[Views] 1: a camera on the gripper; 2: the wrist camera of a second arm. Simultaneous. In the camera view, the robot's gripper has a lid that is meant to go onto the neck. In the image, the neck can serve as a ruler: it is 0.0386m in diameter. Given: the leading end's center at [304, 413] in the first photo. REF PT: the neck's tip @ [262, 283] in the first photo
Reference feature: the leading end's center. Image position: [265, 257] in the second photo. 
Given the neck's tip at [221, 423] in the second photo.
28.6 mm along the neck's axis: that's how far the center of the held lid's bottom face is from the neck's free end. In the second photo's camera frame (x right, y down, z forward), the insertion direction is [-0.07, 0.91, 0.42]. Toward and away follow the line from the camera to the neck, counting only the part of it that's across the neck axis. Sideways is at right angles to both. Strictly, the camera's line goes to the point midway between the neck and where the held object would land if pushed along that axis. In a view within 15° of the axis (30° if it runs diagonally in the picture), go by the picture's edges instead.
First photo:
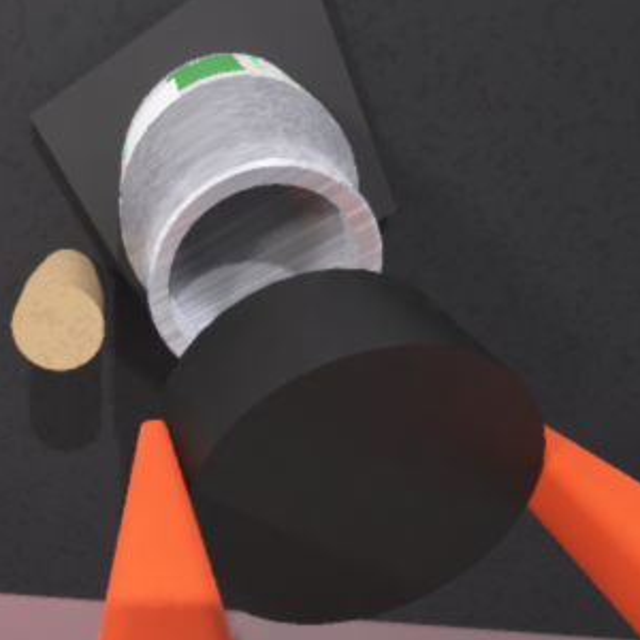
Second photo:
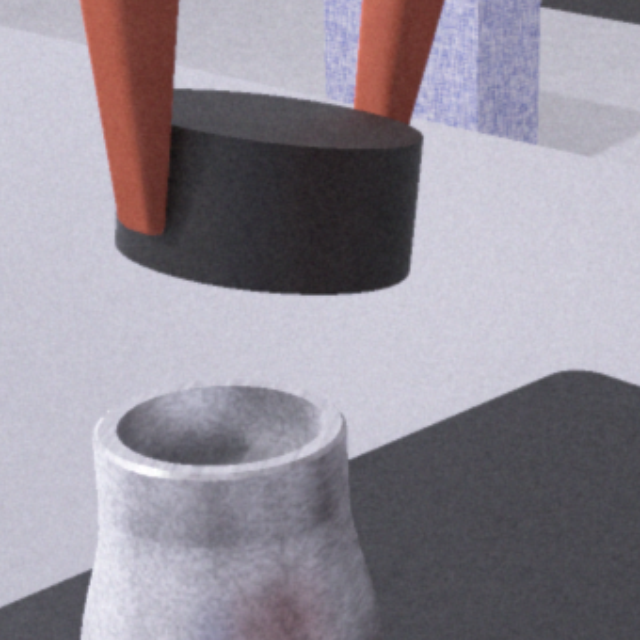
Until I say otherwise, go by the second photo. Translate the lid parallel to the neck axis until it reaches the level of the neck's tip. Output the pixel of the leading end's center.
[273, 431]
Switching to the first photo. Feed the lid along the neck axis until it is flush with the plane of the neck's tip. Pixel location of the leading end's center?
[273, 328]
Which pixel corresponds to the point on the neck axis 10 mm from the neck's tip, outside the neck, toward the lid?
[271, 306]
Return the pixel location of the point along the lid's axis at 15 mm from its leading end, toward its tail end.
[342, 476]
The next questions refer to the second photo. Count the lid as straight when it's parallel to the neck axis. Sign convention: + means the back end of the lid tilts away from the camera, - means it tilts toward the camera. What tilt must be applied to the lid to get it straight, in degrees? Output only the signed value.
-4.5
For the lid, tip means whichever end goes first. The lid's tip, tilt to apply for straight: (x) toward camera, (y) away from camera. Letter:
y
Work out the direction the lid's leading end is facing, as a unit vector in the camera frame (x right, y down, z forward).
[-0.16, 0.94, 0.32]
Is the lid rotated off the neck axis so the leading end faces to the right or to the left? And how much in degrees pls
Left, 6.7°
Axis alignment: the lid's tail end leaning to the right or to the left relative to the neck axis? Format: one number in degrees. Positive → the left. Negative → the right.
-6.7
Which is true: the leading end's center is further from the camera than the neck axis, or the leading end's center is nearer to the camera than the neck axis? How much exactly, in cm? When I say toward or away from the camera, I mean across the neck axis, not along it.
Nearer, 0.4 cm
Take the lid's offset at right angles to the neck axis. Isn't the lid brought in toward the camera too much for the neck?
Yes
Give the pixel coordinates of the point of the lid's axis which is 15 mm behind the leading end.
[273, 157]
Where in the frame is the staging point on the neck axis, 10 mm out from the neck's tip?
[218, 364]
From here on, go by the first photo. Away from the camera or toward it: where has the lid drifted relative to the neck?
Away from it
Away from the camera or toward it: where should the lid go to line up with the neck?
Toward it
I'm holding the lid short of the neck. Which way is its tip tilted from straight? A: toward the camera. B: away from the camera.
A
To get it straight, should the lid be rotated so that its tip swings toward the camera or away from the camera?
Away from the camera
